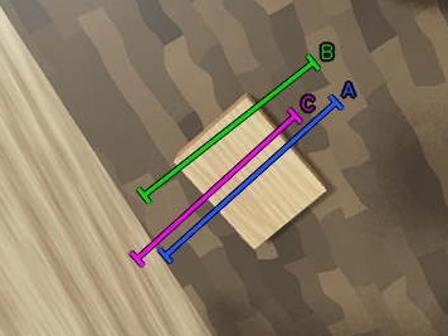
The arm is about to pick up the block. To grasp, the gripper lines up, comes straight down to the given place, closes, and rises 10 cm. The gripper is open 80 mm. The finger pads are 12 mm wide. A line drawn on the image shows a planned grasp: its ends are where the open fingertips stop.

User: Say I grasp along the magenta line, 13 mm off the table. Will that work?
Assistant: Yes.
